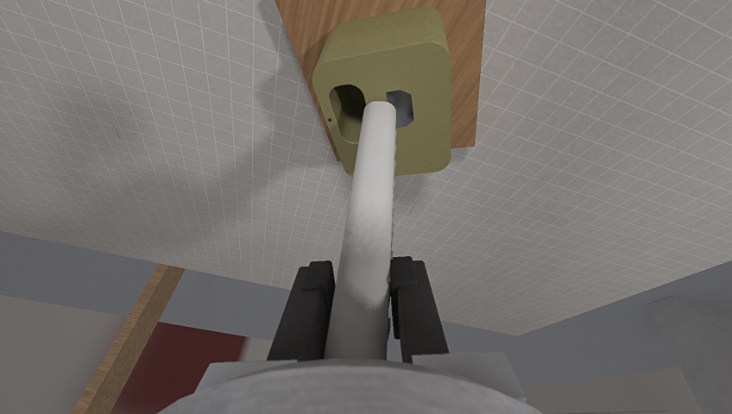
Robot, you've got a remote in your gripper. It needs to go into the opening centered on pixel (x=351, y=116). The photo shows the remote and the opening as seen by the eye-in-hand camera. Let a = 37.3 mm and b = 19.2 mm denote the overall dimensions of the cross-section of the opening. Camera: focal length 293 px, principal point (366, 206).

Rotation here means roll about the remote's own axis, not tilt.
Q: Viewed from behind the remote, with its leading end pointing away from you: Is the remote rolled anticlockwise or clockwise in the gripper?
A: Clockwise

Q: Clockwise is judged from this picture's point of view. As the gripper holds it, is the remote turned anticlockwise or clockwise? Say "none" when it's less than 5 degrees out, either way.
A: none
